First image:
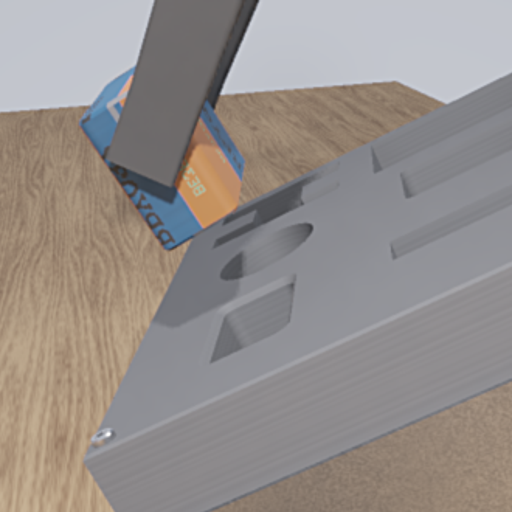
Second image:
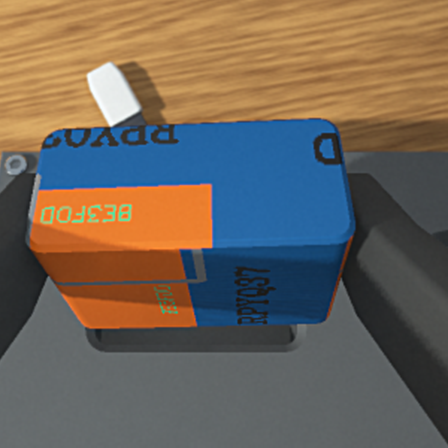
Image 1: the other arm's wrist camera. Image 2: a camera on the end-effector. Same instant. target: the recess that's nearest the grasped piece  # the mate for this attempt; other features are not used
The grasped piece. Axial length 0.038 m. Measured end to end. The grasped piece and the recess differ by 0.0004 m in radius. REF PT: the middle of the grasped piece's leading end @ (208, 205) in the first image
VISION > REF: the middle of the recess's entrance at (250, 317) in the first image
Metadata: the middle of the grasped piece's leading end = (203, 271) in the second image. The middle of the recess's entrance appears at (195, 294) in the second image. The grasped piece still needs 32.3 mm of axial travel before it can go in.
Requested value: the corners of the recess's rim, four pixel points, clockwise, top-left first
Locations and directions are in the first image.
(222, 307), (291, 274), (282, 328), (203, 364)
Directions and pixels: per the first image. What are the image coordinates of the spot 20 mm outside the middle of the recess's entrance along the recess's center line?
(216, 253)
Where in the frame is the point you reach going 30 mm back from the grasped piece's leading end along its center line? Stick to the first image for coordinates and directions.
(144, 108)
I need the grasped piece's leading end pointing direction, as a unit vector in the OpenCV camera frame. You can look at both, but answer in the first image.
[0.52, 0.75, 0.41]
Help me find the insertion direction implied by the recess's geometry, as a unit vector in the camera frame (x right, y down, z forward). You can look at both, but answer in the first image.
[0.44, 0.82, 0.36]
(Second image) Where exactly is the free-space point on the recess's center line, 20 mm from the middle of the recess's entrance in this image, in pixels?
(196, 270)
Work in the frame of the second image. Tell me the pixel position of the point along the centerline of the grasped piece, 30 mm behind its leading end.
(191, 202)
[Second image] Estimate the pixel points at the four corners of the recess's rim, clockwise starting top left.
(100, 249), (291, 249), (299, 343), (92, 343)
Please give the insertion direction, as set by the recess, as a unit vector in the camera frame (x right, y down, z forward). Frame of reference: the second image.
[0.00, 0.55, 0.83]
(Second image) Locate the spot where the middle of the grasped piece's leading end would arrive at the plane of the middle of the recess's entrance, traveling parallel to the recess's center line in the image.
(201, 310)
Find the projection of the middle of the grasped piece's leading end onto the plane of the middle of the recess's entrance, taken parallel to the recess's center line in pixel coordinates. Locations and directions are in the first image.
(262, 309)
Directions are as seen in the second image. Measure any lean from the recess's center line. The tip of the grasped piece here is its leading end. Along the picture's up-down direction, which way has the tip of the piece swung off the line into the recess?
Downward
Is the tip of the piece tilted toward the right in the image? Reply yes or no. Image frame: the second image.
yes
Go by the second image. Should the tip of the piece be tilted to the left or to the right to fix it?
The tip should be tilted to the left.
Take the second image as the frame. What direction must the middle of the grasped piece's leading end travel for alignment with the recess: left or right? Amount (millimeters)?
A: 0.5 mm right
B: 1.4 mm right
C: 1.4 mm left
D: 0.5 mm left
C
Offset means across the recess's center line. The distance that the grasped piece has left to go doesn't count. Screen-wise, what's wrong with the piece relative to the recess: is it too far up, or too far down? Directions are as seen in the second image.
It's too far down on the screen.
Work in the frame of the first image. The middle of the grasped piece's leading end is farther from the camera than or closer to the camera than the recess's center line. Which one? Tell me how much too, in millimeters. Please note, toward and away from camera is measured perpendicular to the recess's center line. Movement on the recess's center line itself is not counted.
Farther, 0.6 mm
